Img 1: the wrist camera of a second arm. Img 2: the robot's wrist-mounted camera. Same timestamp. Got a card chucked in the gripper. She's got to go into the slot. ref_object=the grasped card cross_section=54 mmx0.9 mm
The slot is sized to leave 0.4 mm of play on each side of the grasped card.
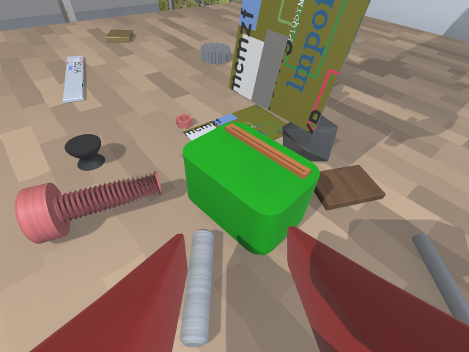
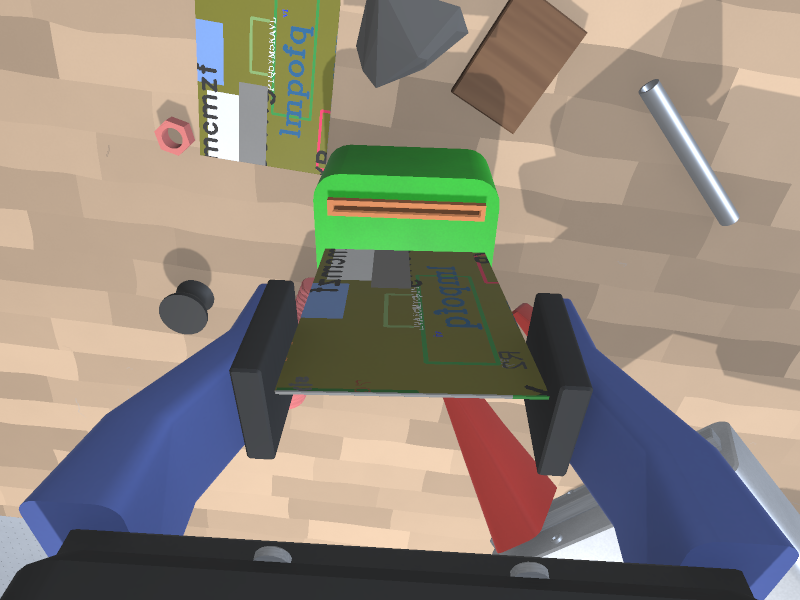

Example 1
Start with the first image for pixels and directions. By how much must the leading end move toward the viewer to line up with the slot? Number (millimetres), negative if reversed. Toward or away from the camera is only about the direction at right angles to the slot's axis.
-3.4
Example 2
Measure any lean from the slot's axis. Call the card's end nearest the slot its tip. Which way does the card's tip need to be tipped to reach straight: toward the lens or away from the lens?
Away from the lens, by 5°.
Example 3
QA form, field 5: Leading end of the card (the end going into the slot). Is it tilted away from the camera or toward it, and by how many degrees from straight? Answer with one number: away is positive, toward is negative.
-5°
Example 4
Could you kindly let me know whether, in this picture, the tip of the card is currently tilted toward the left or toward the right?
The tip is tilted toward the left.
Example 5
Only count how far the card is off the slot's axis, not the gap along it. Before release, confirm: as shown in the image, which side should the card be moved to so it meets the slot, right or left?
Right
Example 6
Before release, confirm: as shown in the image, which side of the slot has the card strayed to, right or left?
Left
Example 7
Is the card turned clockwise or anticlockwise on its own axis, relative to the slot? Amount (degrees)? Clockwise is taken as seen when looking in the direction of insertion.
0°
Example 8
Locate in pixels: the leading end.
(267, 108)
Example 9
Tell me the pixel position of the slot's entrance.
(264, 146)
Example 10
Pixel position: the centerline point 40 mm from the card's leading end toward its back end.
(292, 16)
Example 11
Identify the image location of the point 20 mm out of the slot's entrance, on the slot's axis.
(269, 116)
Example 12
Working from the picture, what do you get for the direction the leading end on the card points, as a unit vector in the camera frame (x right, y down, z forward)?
[-0.17, 0.75, 0.64]
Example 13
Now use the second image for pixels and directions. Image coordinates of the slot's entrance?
(406, 210)
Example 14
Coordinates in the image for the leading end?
(405, 251)
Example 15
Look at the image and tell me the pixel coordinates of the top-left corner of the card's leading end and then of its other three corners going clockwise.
(329, 248), (480, 252), (480, 254), (329, 250)
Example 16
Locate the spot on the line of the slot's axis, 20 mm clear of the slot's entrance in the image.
(404, 233)
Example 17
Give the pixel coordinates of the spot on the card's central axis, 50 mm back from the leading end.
(408, 315)
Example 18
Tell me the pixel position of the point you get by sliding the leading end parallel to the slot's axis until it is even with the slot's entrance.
(406, 220)
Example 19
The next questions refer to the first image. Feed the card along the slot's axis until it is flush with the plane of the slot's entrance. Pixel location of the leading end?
(260, 149)
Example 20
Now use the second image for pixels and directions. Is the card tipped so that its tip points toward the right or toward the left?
Its tip points toward the left.
